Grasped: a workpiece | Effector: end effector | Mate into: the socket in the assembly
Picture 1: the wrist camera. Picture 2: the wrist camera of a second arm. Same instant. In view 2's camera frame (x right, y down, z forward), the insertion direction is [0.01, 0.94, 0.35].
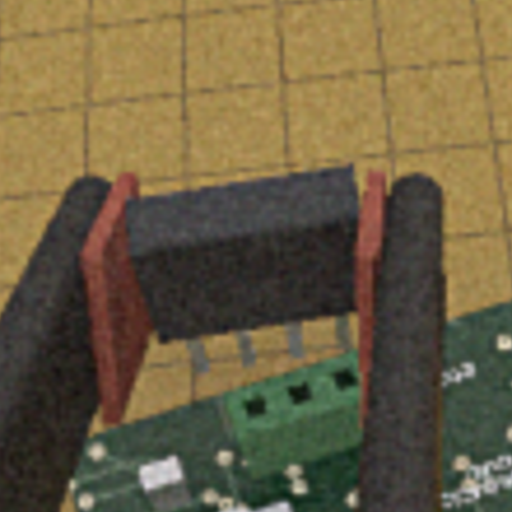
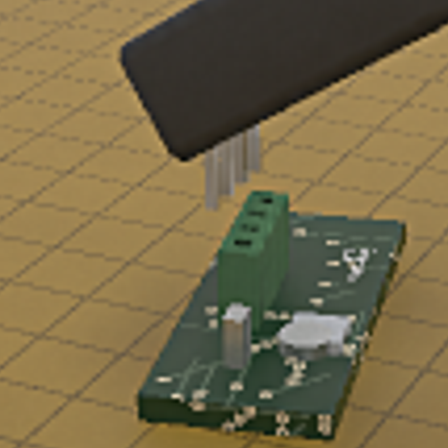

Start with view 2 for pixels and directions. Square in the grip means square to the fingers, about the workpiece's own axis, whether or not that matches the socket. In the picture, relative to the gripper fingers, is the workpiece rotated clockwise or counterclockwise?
It's rotated counterclockwise.
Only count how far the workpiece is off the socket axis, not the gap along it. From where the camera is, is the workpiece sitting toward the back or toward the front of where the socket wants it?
front
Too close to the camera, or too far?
Too close.
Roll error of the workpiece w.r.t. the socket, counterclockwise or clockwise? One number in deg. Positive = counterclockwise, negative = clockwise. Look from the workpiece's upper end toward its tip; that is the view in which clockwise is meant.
-8.9
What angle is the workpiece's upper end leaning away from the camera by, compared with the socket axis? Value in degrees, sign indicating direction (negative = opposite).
2.5
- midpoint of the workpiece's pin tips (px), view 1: (273, 356)
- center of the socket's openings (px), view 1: (321, 384)
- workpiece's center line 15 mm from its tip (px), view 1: (257, 282)
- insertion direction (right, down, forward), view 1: [0.02, 0.48, 0.88]
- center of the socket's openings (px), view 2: (254, 219)
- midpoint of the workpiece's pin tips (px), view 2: (234, 188)
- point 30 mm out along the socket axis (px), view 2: (252, 20)
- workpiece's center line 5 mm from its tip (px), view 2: (233, 155)
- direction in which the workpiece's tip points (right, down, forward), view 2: [0.04, 0.95, 0.31]
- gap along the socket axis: 6.4 mm
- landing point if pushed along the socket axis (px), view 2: (235, 230)
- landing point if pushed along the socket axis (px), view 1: (280, 382)
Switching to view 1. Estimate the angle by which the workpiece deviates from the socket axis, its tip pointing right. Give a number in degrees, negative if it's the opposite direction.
-2.0
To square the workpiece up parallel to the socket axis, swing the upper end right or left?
left
